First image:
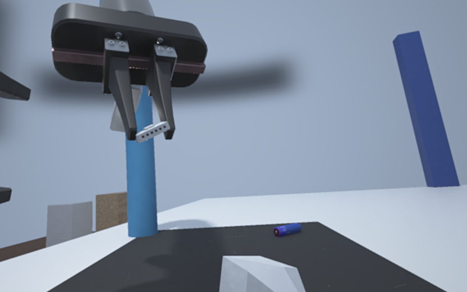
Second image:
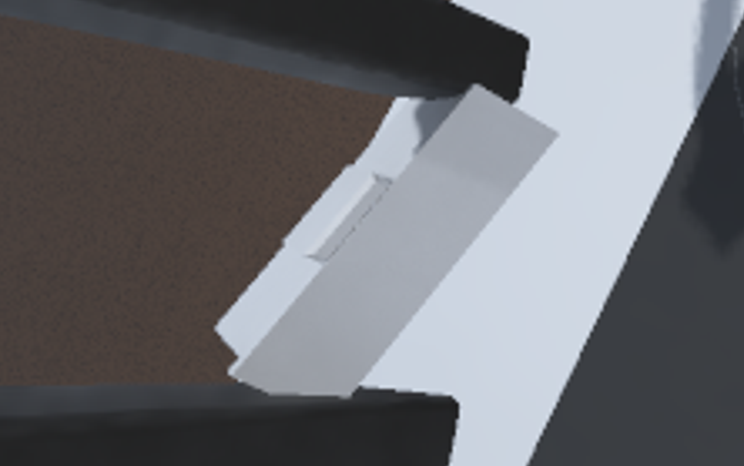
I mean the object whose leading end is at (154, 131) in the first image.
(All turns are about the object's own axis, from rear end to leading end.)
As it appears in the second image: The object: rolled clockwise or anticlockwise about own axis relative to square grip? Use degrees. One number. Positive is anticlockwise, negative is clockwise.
-24.6

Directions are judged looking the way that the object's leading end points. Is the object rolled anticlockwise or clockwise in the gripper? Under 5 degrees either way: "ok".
clockwise

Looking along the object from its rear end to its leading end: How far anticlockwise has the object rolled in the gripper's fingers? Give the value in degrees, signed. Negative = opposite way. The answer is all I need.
-24.6

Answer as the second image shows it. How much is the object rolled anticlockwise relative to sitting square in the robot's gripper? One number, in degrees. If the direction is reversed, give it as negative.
-24.6
